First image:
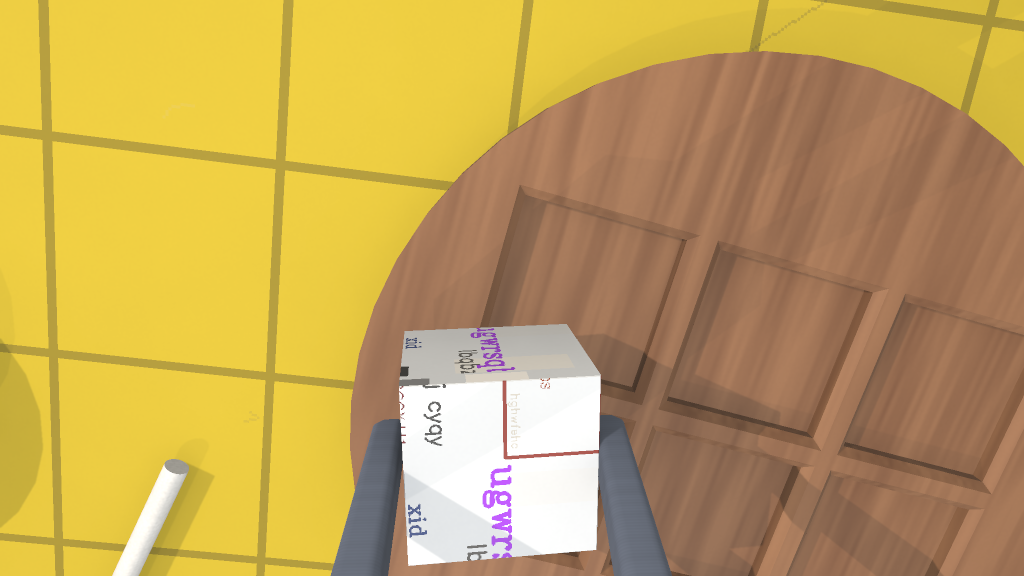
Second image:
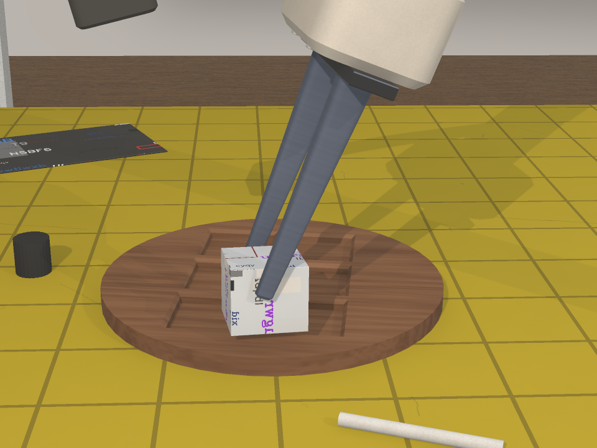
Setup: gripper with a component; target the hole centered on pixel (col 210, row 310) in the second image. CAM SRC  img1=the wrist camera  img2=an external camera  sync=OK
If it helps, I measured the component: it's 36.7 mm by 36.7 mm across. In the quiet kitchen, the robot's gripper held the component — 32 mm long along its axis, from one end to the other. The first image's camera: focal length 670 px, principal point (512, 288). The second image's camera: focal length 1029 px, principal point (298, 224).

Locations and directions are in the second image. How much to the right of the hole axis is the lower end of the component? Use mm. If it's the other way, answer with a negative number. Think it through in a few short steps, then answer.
Leading end at (263, 320), hole at (210, 310)
Gap along the axis ≈ 3.5 mm
Pushed straight in, it lands at (263, 326)
Its miss has a component of 52.9 px to the right
Scale that way ≈ 2.02 px/mm
Offset = 52.9 / 2.02 = 26.2 mm
So: 26.2
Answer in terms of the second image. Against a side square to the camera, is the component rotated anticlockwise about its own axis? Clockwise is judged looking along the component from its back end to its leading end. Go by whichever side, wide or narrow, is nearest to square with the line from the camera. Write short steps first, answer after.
Across its leading end, its midline runs from (226, 322) to (300, 318)
Square to the camera, that would run from (225, 320) to (301, 320)
So it's rolled about 9° anticlockwise
So: Yes
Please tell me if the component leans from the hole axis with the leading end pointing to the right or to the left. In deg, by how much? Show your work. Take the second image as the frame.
Leading end at (263, 320)
30 mm back along its center line: (263, 261)
If it were straight, that would be at (263, 263)
The difference has a component of 0.4 px to the right
At about 2.09 px/mm, that's 0.4 / 2.09 = 0.2 mm
Its back end leans asin(0.2 / 30) = 0° that way
So: 0 deg
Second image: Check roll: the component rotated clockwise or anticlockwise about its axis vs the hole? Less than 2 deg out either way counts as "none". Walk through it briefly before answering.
Across its leading end, its midline runs from (226, 322) to (300, 318)
Matched to the hole, that would run from (226, 318) to (301, 321)
So it's rolled about 16° anticlockwise
So: Anticlockwise
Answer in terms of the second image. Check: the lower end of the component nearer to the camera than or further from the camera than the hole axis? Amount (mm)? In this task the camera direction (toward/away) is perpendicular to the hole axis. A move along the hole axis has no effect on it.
Nearer, 19.2 mm
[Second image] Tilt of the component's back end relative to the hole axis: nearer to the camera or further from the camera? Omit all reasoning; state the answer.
Further
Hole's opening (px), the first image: (583, 299)
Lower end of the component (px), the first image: (488, 402)
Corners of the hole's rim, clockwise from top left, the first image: (526, 195), (689, 241), (636, 395), (480, 355)
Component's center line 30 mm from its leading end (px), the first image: (501, 467)
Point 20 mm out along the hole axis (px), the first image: (596, 323)
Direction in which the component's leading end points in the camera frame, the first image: [-0.12, -0.24, 0.96]
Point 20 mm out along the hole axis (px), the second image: (209, 274)
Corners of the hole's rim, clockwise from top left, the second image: (180, 293), (253, 296), (243, 329), (164, 325)
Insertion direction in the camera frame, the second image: [-0.01, 0.94, 0.35]
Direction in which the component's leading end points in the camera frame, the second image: [-0.01, 0.96, 0.26]
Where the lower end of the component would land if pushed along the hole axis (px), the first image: (488, 396)
